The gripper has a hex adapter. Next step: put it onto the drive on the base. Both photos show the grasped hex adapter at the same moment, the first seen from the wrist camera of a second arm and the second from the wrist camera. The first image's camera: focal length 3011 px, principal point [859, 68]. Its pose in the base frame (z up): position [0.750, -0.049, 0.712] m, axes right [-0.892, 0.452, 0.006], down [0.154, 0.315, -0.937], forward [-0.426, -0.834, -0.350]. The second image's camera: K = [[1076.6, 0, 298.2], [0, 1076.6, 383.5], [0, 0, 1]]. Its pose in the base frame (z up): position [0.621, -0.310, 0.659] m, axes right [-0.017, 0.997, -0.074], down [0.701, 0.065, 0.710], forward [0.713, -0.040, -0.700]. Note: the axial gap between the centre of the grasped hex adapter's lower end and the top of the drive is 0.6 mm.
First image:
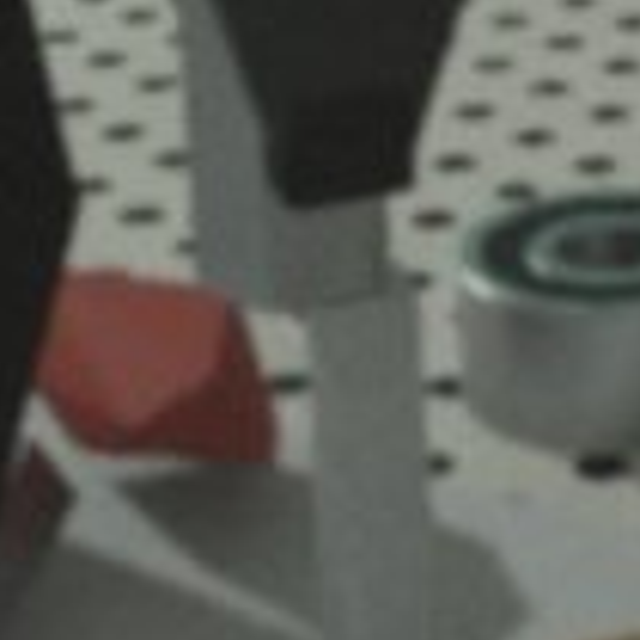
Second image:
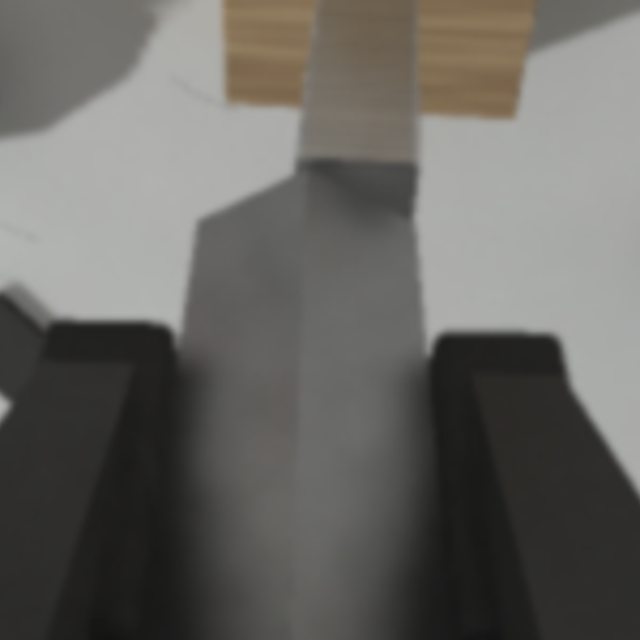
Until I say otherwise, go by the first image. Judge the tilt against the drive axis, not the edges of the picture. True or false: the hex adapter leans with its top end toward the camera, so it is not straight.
True
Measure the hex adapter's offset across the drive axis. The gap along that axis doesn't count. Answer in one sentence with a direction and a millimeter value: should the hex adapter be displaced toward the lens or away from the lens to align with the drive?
It should be displaced 1.9 mm toward the lens.
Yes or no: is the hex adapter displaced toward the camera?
No
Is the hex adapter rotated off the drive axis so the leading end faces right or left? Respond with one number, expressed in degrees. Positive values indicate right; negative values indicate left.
-0.8
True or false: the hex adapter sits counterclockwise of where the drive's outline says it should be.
True.
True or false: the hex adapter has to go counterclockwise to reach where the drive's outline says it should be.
False.
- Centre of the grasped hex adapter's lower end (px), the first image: [293, 271]
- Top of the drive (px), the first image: [360, 280]
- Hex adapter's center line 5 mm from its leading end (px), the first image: [291, 225]
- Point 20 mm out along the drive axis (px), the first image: [349, 87]
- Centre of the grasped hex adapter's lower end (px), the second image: [306, 268]
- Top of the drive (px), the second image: [353, 211]
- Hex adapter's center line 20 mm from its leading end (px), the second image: [300, 455]
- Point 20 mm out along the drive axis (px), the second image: [342, 395]
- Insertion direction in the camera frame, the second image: [0.07, -0.71, 0.70]
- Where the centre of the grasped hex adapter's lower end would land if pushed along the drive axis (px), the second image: [306, 264]
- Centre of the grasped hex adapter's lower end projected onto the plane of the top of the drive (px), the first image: [294, 276]
